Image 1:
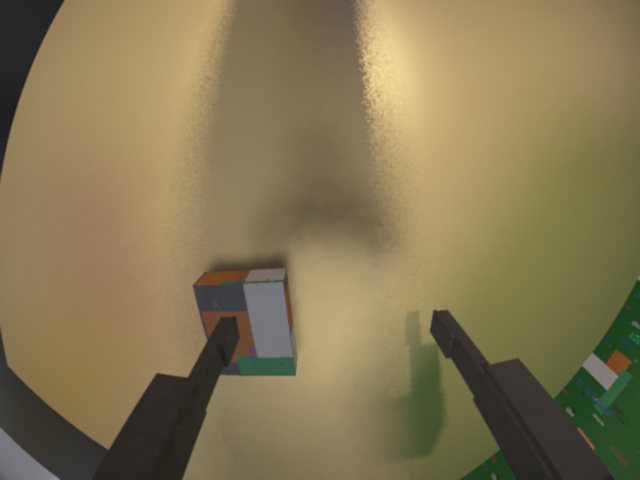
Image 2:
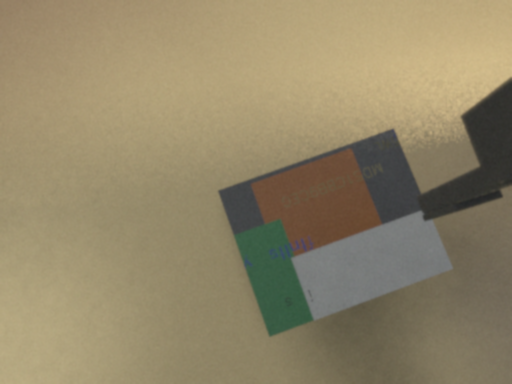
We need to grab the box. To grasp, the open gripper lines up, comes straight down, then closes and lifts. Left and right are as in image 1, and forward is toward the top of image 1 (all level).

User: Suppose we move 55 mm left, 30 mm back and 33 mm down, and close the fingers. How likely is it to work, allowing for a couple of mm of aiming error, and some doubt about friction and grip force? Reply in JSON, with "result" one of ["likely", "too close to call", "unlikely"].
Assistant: {"result": "too close to call"}

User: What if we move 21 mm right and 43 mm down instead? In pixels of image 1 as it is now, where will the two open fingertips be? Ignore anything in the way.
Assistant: (287, 290) and (437, 284)

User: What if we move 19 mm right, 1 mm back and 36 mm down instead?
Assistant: (283, 297) and (439, 290)

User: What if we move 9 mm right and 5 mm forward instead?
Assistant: (253, 319) and (447, 311)

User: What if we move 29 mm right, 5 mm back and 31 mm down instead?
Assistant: (299, 307) and (454, 298)

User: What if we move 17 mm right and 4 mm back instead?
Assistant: (272, 334) and (458, 323)

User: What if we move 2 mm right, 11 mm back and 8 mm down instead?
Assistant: (248, 336) and (426, 330)

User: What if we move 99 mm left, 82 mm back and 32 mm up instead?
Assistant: (113, 435) and (249, 464)

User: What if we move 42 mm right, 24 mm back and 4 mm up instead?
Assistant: (320, 369) and (488, 351)
